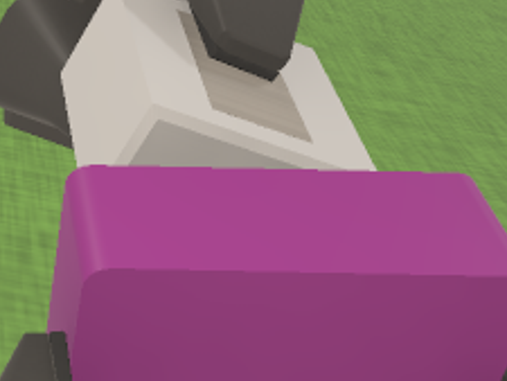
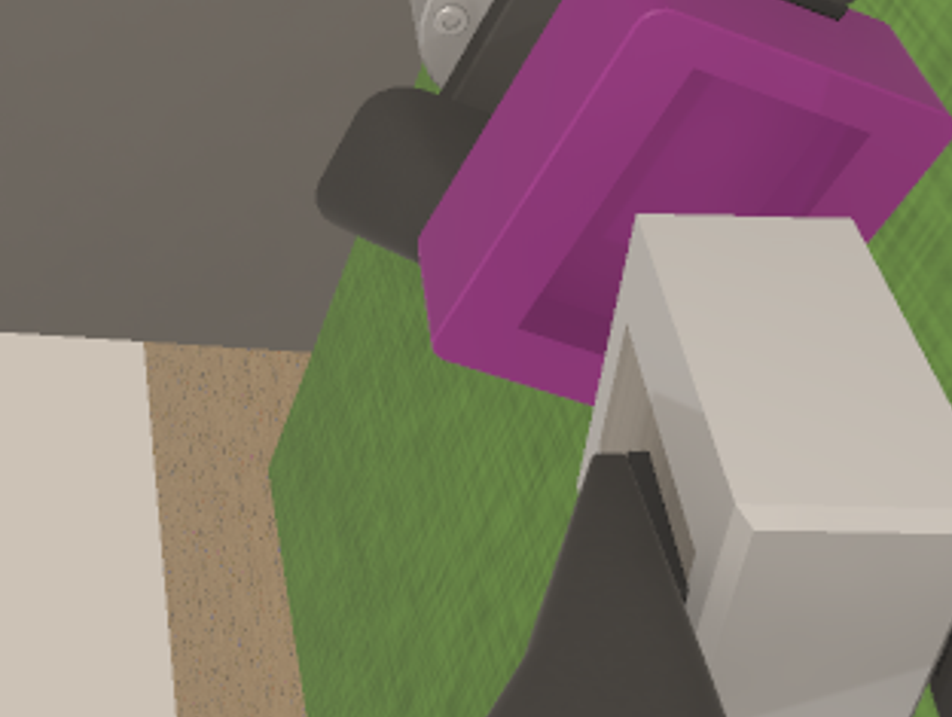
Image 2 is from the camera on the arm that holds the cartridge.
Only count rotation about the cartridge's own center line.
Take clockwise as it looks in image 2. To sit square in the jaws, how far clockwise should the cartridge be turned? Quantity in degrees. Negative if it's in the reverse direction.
-2
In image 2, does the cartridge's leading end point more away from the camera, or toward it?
Away
